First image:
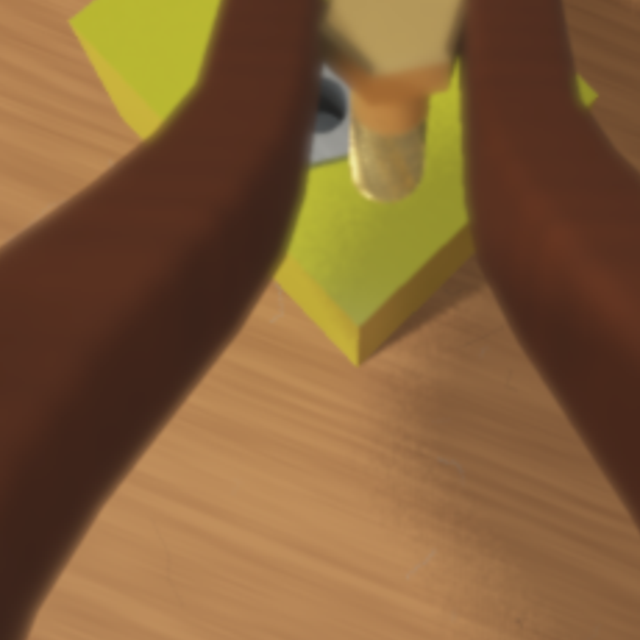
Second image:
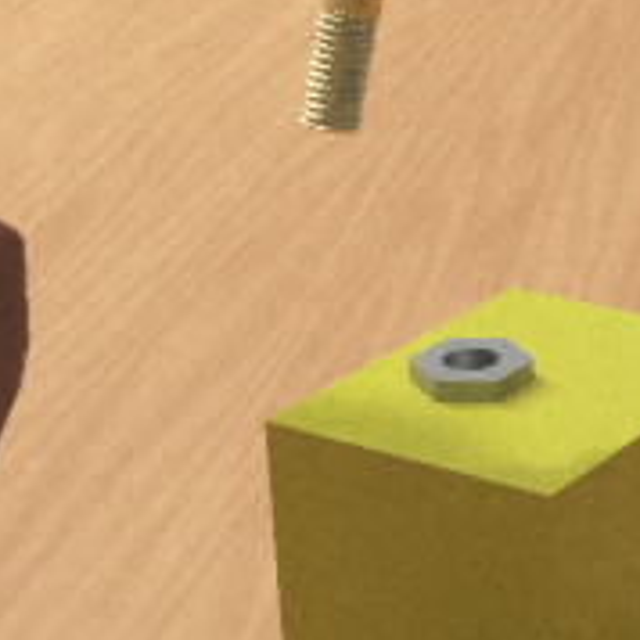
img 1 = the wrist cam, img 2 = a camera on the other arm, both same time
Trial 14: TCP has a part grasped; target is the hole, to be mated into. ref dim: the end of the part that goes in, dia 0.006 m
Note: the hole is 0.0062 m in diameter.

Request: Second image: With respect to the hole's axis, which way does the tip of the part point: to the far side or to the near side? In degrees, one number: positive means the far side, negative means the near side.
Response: -2
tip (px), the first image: [387, 170]
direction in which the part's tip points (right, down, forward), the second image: [-0.21, 0.93, 0.31]
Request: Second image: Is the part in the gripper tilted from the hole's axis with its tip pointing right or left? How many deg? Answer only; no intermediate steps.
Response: left, 13°
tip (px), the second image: [330, 126]
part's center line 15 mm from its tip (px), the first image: [391, 76]
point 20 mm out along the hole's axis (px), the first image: [313, 42]
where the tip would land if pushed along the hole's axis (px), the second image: [347, 397]
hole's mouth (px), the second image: [471, 359]
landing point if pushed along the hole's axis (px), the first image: [380, 238]
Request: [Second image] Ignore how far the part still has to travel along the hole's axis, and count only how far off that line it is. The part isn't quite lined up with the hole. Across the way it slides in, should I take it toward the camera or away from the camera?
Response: away
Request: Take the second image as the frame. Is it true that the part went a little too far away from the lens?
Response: No
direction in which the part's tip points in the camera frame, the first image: [-0.08, 0.54, 0.84]
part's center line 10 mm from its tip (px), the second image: [348, 25]
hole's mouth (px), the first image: [318, 105]
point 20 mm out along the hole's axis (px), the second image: [463, 177]
